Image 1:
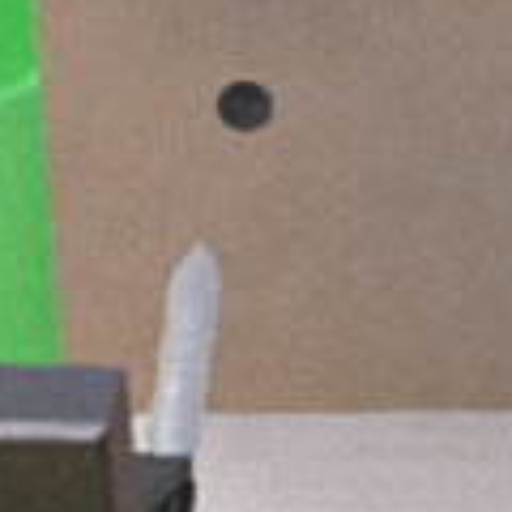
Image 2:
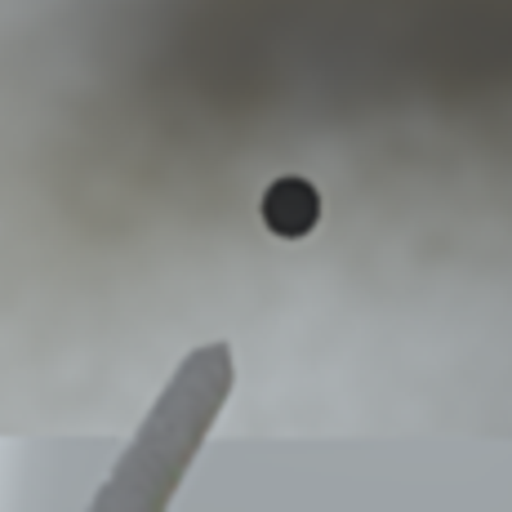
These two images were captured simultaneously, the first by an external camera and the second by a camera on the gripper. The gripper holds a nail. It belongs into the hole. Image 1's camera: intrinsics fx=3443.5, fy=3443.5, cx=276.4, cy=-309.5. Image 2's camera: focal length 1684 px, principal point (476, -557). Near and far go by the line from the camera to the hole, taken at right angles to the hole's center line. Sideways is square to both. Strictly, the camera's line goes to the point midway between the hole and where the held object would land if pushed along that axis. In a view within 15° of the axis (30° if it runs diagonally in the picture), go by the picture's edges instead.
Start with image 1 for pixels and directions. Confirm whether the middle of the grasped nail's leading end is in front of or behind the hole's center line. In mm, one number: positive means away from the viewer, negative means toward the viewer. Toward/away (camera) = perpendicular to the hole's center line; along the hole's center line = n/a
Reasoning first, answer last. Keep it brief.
Image 1: tip at (200, 246), hole at (245, 106)
Image 2: tip at (224, 345), hole at (291, 207)
Let g be the gap along the axis, d the offset away from image 1's camera, and s the offset to the right in image 1
s ≈ -2.3 mm
In image 1 it looks 11.4 mm out along the axis: 0.5 g + 0.87 d + 0.01 s = 11.4
In image 2 it looks 0.1 mm across the axis (right is positive): 0.94 d - 0.33 s = 0.1
Solving: g = 24.1 mm, d = -0.7 mm
Answer: -0.7

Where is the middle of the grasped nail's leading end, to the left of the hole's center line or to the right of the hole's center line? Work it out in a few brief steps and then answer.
Tip at (200, 246), hole at (245, 106)
Gap along the axis ≈ 24.3 mm
Pushed straight in, it lands at (219, 96)
Its miss has a component of 27.0 px to the left
Scale that way ≈ 11.59 px/mm
Offset = 27.0 / 11.59 = 2.3 mm
Answer: left

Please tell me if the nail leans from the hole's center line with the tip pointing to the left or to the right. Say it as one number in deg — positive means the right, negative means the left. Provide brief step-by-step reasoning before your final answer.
Tip at (200, 246)
20 mm back along its center line: (181, 380)
If it were straight, that would be at (183, 390)
The difference has a component of 2.9 px to the left
At about 13.45 px/mm, that's 2.9 / 13.45 = 0.2 mm
Its tail end leans asin(0.2 / 20) = 1° that way, so its tip points to the right
Answer: +1

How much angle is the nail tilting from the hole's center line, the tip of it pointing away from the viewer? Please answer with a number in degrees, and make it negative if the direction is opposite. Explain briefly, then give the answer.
If it were straight, the nail would be seen about 32° from end-on
It's seen about 30° from end-on
Its tail end leans 32 - 30 = 2° toward the viewer, so its tip points away from the viewer
Answer: +2
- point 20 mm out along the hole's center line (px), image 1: (232, 228)
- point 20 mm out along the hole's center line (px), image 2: (250, 289)
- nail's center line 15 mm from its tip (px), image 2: (167, 439)
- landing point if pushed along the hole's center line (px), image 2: (279, 235)

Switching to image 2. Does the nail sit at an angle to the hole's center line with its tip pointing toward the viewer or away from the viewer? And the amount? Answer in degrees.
1° toward
